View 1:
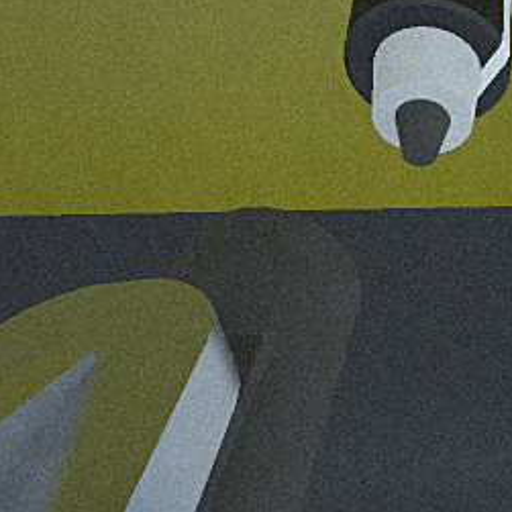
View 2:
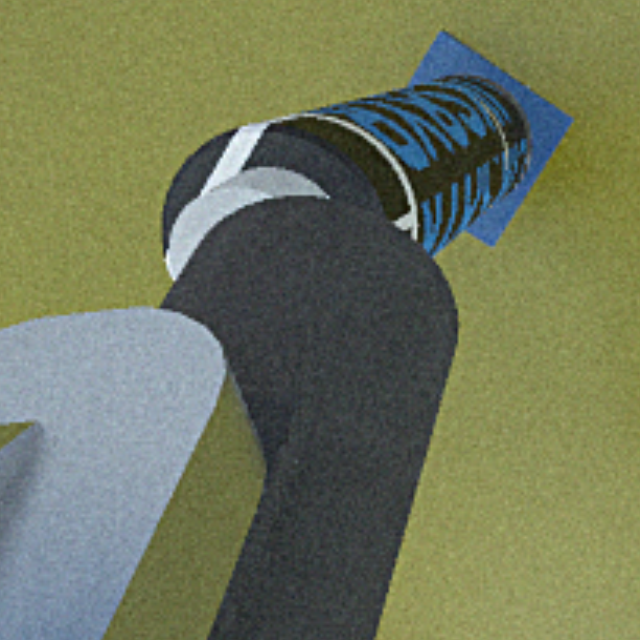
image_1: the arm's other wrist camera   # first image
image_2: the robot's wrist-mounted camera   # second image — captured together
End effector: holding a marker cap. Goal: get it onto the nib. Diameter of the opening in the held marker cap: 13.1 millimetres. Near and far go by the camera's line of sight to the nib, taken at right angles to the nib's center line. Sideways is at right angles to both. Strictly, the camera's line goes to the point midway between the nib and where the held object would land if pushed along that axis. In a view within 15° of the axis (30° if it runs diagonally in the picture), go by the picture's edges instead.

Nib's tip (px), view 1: [419, 155]
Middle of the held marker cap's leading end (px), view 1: [273, 281]
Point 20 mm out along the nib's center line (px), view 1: [402, 318]
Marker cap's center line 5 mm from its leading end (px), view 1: [259, 313]
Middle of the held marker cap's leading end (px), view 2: [324, 311]
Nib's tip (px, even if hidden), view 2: [214, 270]
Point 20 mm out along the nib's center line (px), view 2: [86, 335]
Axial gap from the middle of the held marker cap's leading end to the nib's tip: 0.0157 m
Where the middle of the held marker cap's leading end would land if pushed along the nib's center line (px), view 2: [387, 264]
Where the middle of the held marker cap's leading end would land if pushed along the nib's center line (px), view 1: [298, 158]
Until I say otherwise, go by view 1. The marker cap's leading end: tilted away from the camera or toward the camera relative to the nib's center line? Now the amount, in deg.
Away, 21°
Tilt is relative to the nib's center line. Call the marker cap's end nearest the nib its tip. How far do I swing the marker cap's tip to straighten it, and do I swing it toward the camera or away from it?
21°, toward the camera
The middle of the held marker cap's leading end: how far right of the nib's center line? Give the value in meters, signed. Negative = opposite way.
-0.0120
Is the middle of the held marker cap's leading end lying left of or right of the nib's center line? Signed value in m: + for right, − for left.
-0.0120
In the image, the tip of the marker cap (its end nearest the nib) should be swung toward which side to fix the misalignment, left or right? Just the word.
left
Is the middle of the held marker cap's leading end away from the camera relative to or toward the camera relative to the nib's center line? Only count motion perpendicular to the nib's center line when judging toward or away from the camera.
Away
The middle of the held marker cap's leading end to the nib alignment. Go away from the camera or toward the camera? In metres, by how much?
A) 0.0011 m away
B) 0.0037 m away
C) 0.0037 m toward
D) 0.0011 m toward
C
